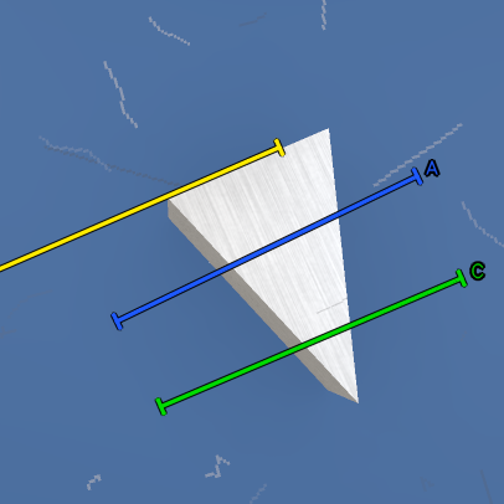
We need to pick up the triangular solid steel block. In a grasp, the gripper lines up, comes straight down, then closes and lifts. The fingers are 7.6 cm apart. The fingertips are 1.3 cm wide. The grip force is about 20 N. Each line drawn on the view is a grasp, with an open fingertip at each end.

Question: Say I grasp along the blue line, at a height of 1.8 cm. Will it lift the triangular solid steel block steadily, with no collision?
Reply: Yes
